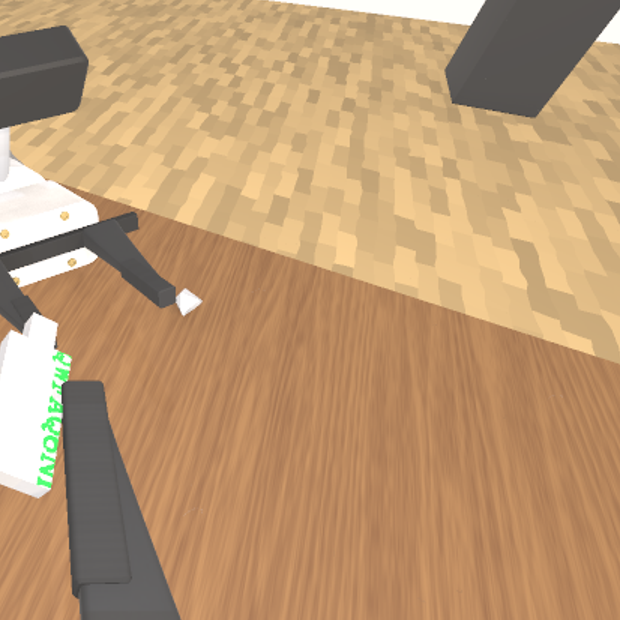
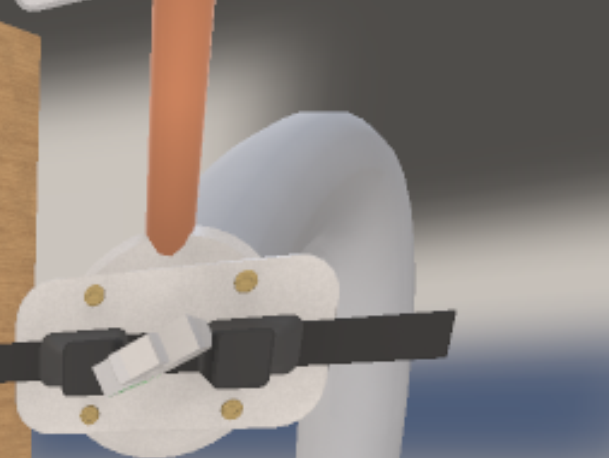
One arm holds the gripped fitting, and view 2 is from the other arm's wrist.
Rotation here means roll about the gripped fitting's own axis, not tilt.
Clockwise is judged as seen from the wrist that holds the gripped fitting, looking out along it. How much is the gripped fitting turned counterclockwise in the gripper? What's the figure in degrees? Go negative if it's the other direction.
-27
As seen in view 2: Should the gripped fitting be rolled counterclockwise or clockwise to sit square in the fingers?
Clockwise
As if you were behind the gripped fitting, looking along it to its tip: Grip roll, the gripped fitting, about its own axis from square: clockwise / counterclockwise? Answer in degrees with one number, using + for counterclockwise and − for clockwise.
-27
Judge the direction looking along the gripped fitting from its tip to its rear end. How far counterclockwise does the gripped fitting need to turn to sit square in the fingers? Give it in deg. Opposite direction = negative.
-27
